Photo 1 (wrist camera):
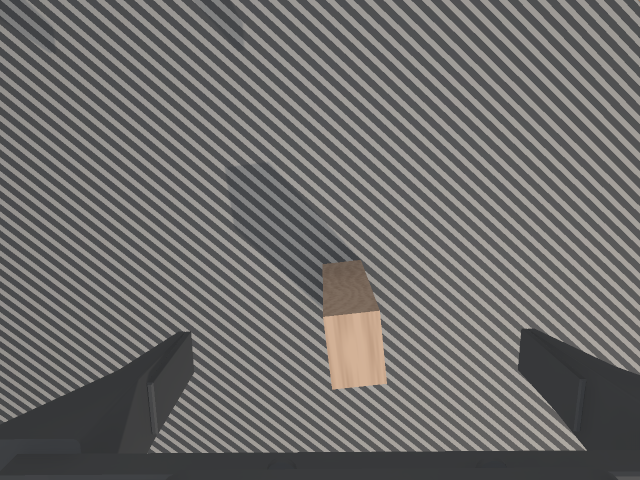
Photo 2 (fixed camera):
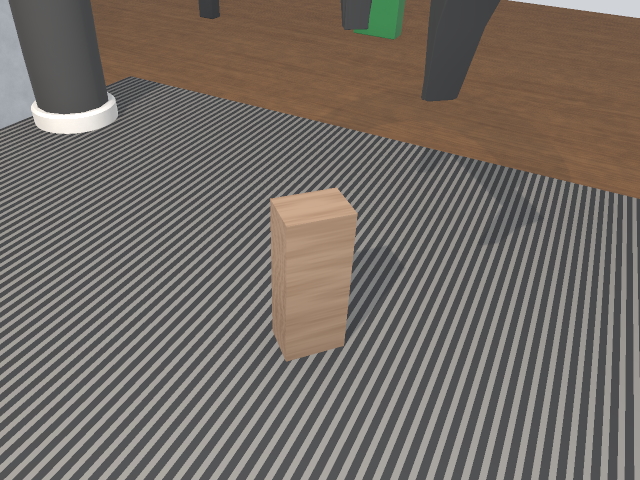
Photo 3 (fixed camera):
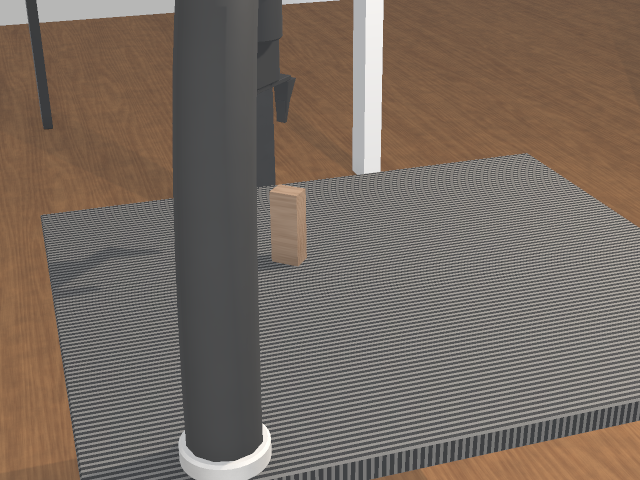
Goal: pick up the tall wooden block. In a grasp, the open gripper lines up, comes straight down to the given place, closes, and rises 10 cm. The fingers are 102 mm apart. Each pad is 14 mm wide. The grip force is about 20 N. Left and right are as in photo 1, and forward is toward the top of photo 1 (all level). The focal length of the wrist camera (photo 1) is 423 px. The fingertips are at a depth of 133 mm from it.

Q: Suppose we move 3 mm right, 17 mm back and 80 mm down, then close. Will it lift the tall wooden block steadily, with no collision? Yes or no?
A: Yes
